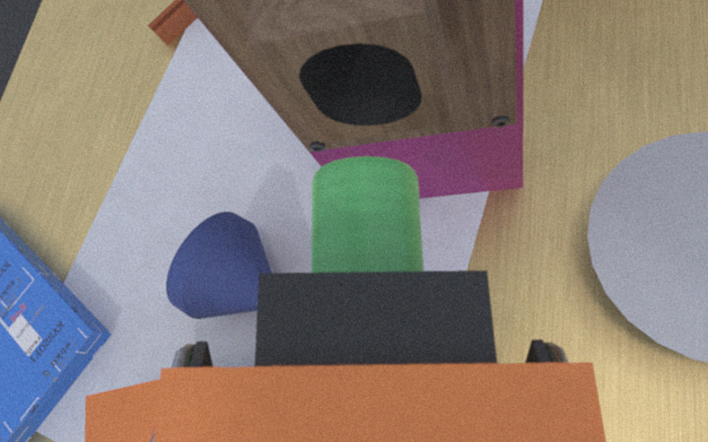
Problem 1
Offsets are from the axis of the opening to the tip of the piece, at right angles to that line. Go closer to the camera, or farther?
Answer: Farther.
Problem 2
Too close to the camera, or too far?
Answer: Too close.
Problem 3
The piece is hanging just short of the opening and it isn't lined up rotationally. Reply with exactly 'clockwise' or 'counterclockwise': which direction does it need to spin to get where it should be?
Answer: counterclockwise
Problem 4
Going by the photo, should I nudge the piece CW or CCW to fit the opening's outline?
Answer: Nudge it 16° CCW.
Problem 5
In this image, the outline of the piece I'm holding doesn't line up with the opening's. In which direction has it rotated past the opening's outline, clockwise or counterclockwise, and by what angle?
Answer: Clockwise, 16°.
